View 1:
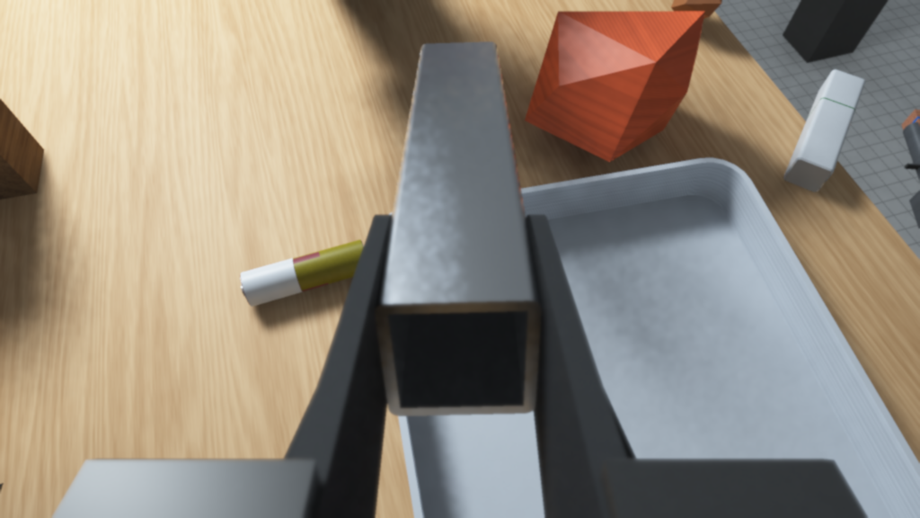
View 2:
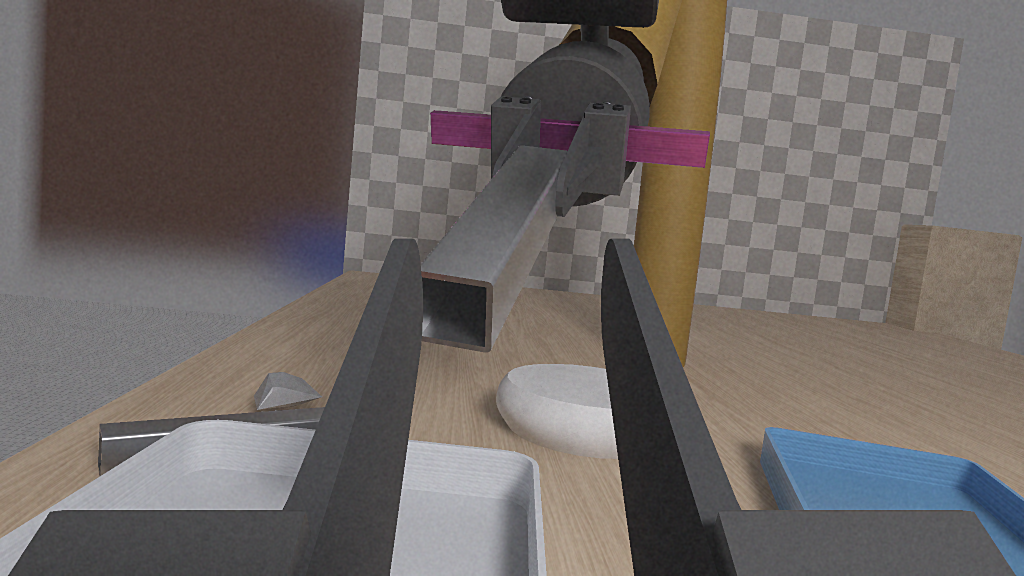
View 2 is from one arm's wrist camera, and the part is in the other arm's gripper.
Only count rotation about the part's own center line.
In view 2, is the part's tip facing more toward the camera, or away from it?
Toward
